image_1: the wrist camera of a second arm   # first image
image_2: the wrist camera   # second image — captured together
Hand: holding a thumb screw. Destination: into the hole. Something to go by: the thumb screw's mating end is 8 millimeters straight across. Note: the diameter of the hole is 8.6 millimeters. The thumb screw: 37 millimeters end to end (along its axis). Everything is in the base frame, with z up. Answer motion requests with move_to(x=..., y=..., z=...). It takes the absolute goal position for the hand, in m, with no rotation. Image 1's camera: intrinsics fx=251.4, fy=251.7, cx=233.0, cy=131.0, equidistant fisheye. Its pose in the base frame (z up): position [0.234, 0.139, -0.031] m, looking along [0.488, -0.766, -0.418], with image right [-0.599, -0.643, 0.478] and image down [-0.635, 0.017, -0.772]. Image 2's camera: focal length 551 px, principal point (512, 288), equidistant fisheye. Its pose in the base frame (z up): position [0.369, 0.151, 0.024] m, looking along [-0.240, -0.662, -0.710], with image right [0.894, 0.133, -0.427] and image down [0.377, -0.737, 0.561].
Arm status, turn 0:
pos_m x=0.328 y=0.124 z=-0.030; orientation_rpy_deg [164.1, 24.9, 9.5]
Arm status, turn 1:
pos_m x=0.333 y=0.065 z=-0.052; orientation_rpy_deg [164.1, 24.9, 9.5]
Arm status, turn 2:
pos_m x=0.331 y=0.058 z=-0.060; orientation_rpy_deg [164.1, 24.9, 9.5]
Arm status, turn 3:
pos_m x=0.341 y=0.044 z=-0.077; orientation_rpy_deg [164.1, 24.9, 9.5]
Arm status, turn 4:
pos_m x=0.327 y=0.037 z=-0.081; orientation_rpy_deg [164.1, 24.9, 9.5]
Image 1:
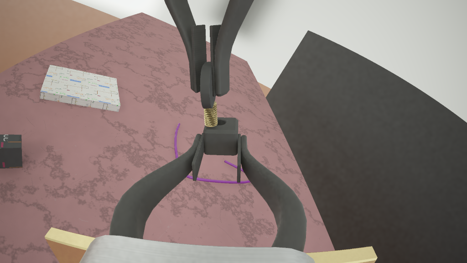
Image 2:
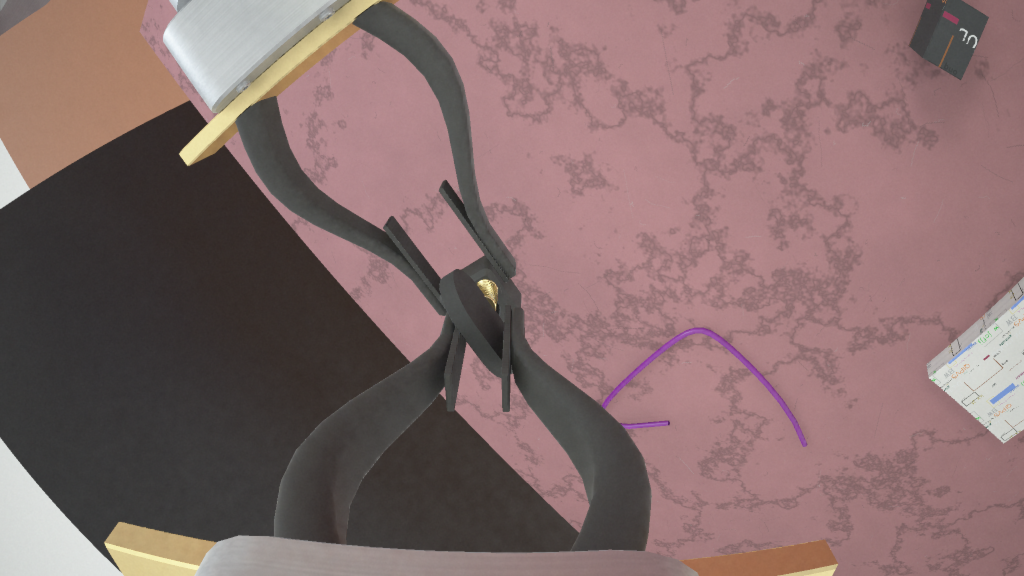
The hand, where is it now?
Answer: x=0.327 y=0.037 z=-0.081

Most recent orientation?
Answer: [164.1, 24.9, 9.5]

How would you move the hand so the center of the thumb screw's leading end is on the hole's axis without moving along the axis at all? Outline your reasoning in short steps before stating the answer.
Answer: Now at x=0.327 y=0.037 z=-0.081
Move by x=0.002 y=-0.007 z=0.002
x: 0.327 + 0.002 = 0.329
y: 0.037 - 0.007 = 0.030
z: -0.081 + 0.002 = -0.079
So: move_to(x=0.329, y=0.030, z=-0.079)
